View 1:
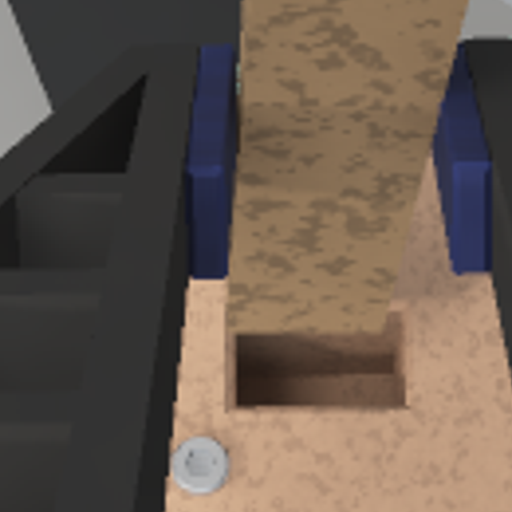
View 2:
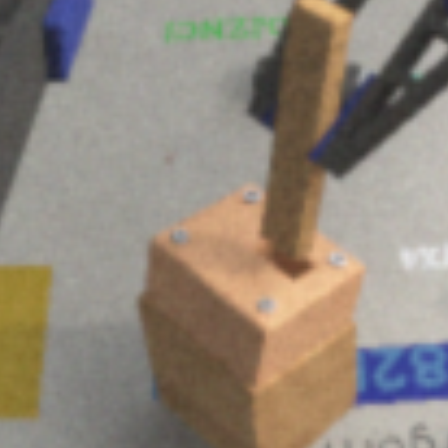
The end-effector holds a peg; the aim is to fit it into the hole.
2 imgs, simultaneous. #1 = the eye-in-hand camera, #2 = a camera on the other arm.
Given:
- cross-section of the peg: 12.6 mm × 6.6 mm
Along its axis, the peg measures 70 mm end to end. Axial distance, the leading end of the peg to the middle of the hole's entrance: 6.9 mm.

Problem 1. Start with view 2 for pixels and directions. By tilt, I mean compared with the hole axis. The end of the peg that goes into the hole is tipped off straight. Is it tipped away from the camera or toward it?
toward
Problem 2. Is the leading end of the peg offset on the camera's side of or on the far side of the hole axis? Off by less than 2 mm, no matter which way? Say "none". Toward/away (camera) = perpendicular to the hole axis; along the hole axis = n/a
Camera's side
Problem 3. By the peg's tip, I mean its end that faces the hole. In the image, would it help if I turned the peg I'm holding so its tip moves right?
No
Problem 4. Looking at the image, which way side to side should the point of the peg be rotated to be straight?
Left
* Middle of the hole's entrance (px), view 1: [319, 355]
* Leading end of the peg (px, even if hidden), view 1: [303, 297]
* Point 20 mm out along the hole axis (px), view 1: [324, 268]
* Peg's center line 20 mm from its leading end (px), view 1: [318, 203]
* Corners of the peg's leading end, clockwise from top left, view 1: [232, 264], [373, 265], [375, 329], [232, 329]
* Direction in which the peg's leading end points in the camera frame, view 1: [-0.07, 0.41, 0.91]
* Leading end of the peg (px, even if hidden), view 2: [285, 245]
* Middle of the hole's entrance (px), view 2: [284, 257]
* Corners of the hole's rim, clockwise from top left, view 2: [254, 249], [276, 236], [315, 265], [294, 279]
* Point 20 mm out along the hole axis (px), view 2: [296, 199]
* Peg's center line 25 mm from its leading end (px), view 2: [297, 167]
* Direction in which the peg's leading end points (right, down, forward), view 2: [-0.11, 0.87, 0.48]
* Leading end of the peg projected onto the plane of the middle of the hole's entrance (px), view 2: [281, 264]
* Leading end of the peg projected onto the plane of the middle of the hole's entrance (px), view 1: [302, 326]
